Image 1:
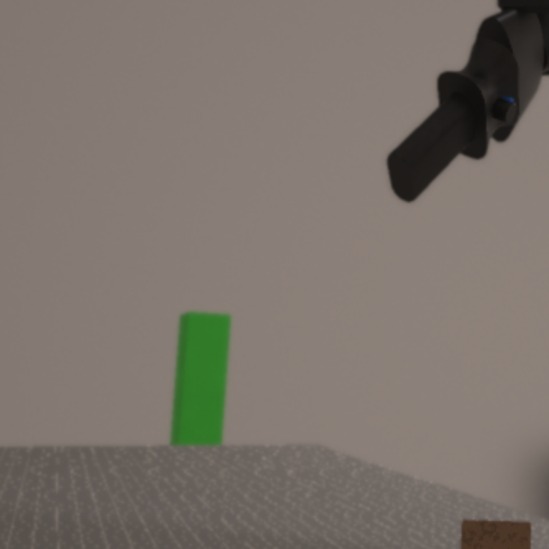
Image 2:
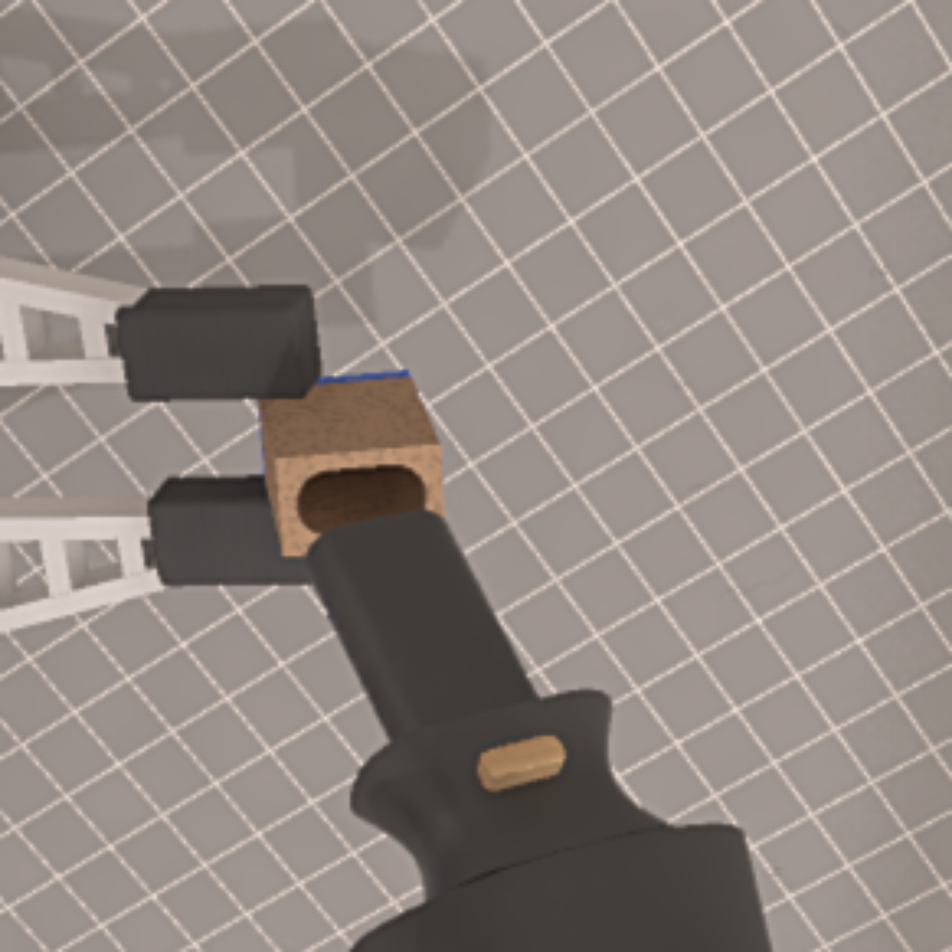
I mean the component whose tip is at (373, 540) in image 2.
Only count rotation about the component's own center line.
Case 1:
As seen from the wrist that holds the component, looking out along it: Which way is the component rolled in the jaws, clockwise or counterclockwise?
clockwise

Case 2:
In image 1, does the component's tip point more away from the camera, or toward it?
toward

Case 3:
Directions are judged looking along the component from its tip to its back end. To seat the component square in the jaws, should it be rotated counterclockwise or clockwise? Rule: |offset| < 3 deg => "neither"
clockwise

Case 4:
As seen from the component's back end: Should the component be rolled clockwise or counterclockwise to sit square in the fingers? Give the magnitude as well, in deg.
15.0 deg counterclockwise

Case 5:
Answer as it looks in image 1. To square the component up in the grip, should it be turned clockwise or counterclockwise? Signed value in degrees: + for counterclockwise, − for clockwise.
-15.0
